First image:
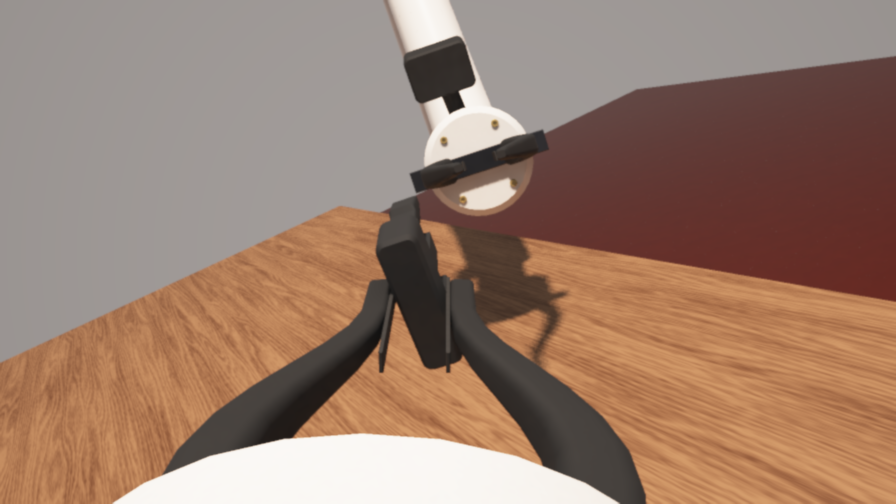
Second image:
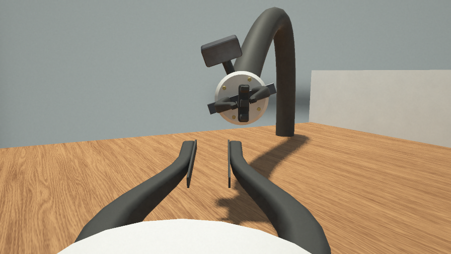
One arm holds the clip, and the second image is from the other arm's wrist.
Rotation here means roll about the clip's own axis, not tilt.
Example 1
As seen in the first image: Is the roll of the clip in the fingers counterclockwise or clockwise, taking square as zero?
counterclockwise
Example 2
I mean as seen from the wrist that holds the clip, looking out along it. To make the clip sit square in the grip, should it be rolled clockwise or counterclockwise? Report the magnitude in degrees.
clockwise, 19 degrees
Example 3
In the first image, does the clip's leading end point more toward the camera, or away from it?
away
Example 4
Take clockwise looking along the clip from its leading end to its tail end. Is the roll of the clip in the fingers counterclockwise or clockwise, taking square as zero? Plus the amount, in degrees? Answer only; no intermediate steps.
clockwise, 19 degrees
